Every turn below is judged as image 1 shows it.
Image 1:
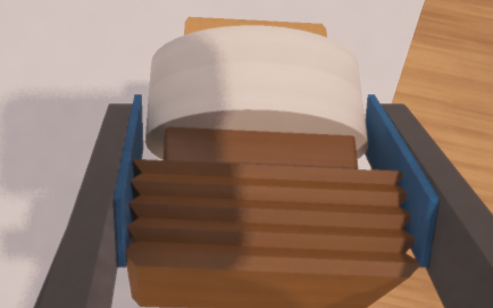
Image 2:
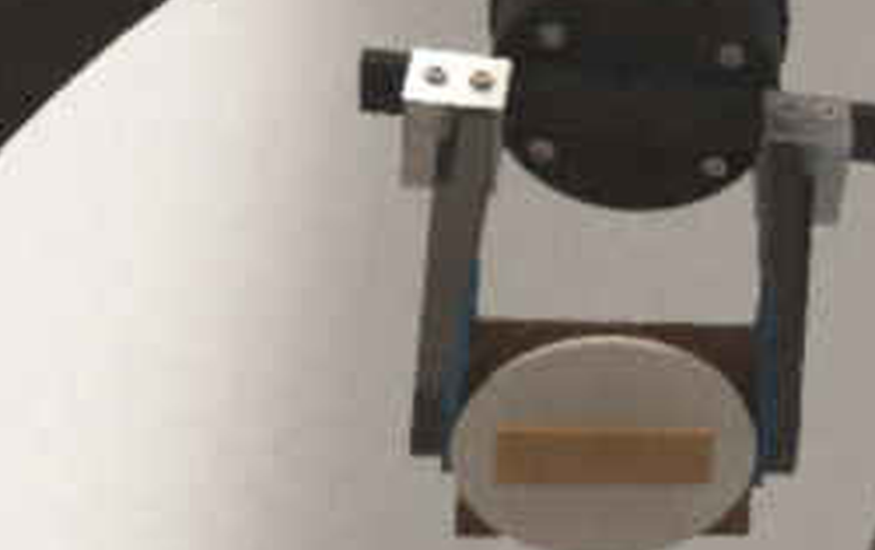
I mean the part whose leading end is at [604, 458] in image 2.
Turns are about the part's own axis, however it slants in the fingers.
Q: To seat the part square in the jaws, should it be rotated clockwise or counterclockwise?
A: counterclockwise
